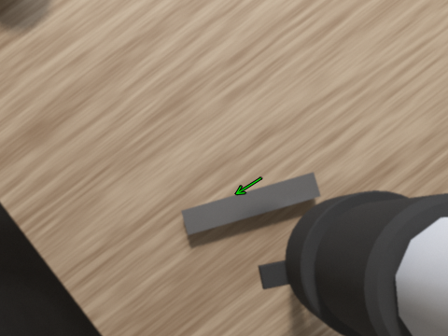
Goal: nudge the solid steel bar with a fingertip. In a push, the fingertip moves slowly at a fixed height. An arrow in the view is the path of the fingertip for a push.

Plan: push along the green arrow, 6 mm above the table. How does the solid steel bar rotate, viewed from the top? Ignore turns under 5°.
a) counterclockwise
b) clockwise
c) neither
c
